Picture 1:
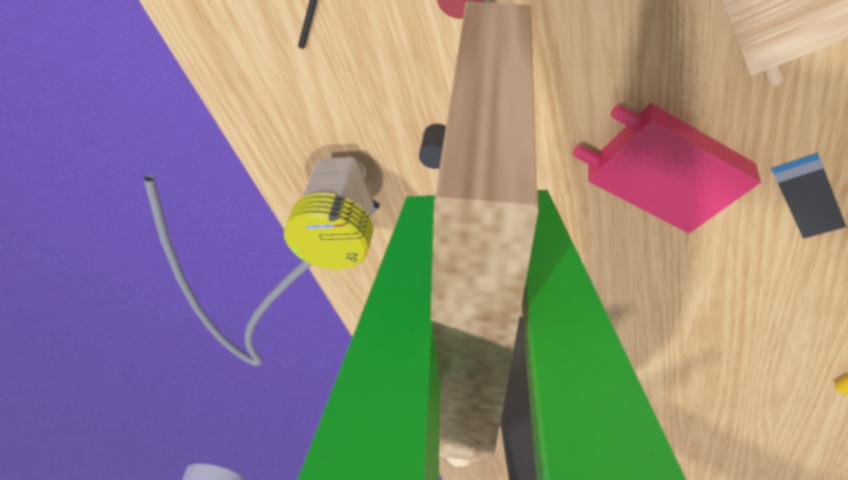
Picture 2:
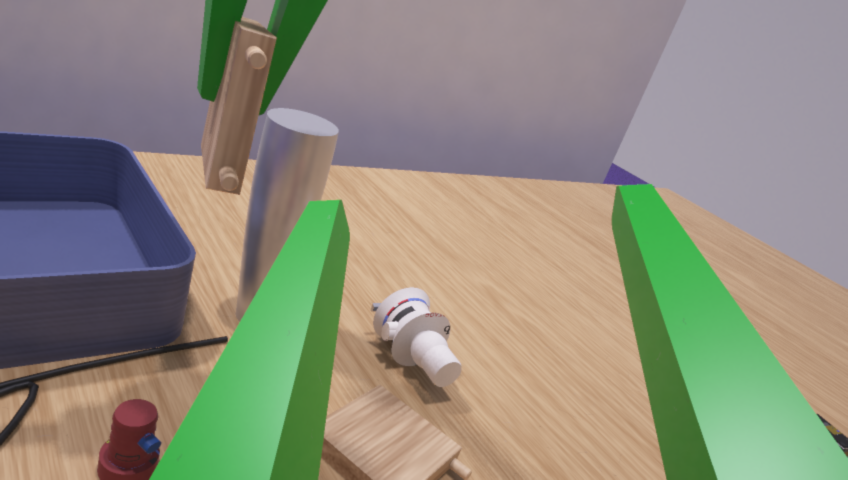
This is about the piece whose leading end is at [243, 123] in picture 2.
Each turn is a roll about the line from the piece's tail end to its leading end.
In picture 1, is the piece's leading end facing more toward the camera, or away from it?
away

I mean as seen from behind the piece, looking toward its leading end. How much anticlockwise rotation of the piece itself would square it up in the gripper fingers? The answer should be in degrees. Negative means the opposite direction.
4.1
